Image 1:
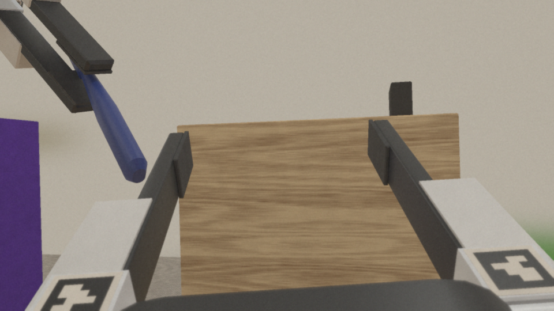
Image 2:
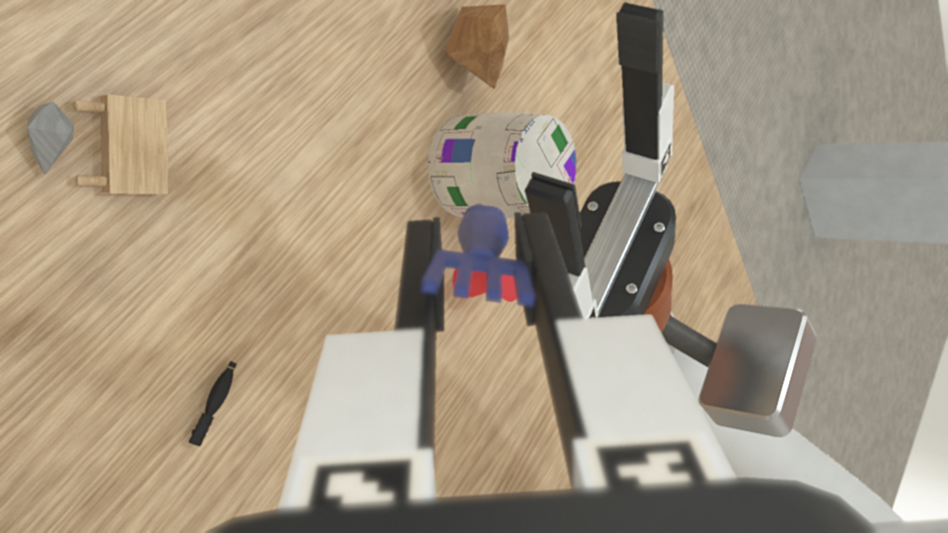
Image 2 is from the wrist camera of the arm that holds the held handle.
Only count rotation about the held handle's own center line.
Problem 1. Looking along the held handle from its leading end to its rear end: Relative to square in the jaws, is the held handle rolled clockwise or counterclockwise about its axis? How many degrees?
11 deg counterclockwise
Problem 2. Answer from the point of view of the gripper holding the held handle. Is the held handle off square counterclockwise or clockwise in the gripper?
Clockwise
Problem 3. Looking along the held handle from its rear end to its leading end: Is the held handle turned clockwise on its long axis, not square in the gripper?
Yes
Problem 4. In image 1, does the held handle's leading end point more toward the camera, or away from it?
Toward
